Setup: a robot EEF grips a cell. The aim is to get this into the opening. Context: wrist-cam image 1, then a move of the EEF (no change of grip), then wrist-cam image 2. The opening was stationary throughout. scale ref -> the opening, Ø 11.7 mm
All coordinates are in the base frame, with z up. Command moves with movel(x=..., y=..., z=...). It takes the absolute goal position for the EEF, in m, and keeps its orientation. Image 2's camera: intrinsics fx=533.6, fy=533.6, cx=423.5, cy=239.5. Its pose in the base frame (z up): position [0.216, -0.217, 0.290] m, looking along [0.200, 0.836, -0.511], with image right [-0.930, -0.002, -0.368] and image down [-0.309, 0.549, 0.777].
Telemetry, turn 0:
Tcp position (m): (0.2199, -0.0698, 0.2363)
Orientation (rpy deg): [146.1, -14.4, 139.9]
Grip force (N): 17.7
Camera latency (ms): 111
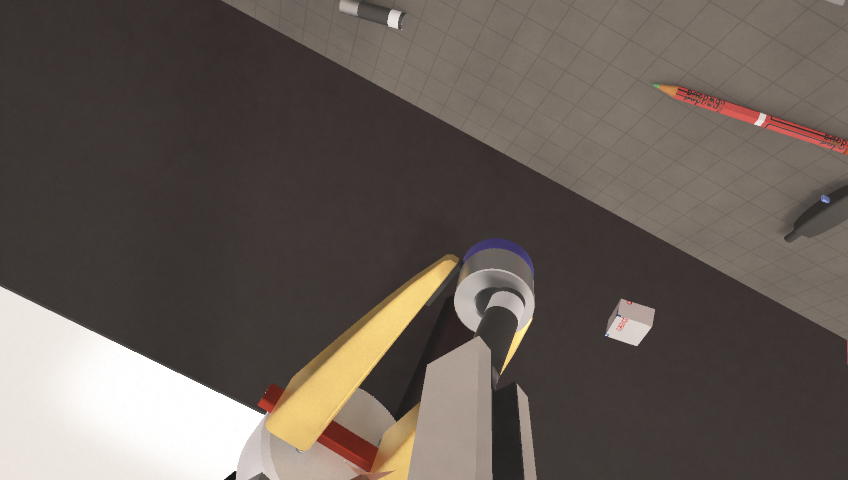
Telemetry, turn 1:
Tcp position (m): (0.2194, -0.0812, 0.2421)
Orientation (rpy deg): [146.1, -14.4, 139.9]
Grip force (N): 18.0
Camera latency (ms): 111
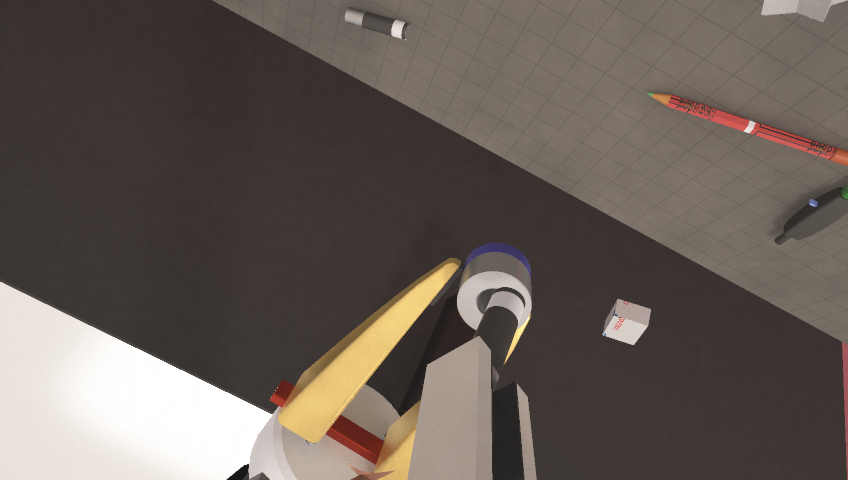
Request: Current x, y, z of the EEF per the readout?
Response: (0.2194, -0.0812, 0.2421)
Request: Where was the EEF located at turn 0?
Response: (0.2199, -0.0698, 0.2363)
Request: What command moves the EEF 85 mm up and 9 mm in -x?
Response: movel(x=0.2104, y=-0.0812, z=0.3271)
